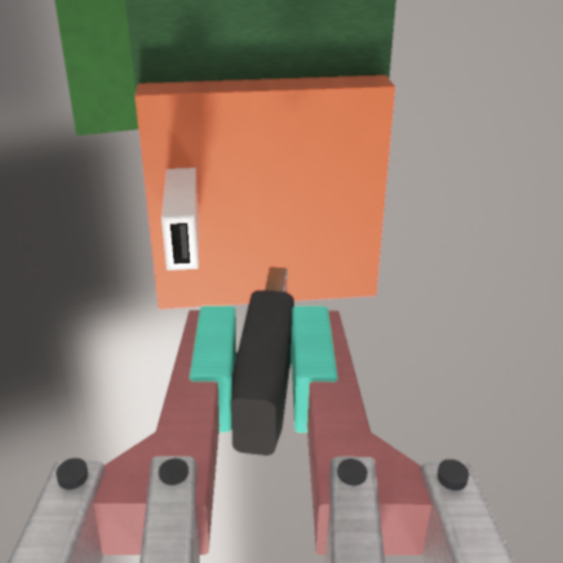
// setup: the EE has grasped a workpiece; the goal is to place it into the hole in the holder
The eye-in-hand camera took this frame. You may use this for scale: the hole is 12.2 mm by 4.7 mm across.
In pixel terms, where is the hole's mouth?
x=180, y=243

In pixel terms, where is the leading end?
x=278, y=286

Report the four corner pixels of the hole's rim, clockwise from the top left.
x=168, y=222, x=188, y=221, x=191, y=264, x=172, y=265

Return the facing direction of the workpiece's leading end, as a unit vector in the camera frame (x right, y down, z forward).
[0.12, -0.51, 0.85]

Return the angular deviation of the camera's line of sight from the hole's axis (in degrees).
32

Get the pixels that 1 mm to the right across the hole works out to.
4.1

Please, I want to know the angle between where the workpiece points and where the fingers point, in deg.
8

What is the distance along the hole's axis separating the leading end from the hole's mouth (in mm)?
10.6

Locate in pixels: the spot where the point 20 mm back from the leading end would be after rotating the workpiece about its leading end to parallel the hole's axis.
x=288, y=341

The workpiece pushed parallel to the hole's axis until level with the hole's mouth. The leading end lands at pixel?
x=273, y=262

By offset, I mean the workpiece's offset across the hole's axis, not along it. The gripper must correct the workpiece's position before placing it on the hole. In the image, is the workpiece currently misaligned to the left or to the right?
To the right

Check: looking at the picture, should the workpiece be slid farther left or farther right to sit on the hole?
Farther left

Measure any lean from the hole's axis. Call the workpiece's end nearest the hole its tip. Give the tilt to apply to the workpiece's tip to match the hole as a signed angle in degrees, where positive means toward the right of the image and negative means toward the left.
-12°

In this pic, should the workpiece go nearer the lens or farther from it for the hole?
Nearer

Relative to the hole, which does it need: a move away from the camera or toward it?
toward

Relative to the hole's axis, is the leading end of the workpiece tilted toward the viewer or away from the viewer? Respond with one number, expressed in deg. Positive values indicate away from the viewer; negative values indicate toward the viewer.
-2

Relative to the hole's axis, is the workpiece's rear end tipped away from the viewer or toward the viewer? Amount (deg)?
2 degrees away

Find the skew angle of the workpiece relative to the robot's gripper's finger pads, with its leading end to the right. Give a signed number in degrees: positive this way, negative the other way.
7

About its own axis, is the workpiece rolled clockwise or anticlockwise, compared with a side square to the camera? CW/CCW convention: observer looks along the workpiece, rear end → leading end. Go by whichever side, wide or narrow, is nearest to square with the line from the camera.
Anticlockwise
